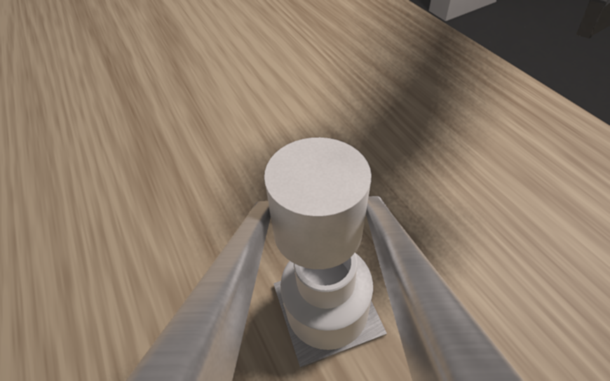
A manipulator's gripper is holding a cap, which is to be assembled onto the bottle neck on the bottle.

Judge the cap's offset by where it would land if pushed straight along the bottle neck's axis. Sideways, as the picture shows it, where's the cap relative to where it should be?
Too far left
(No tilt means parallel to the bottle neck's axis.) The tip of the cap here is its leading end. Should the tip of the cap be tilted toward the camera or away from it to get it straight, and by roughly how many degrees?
Away from the camera, 2°
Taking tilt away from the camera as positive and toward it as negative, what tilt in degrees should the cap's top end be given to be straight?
-2°
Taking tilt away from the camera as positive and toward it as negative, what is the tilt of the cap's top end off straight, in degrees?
+2°
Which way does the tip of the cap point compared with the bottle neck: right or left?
Left
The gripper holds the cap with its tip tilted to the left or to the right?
The tip is tilted to the left.
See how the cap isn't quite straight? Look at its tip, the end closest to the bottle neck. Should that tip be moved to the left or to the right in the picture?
Right
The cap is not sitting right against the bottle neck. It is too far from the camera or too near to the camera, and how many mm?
Too near to the camera, by 2 mm.
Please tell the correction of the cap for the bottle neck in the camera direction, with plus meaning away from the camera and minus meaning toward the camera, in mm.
+2 mm
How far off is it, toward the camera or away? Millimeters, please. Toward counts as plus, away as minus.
+2 mm
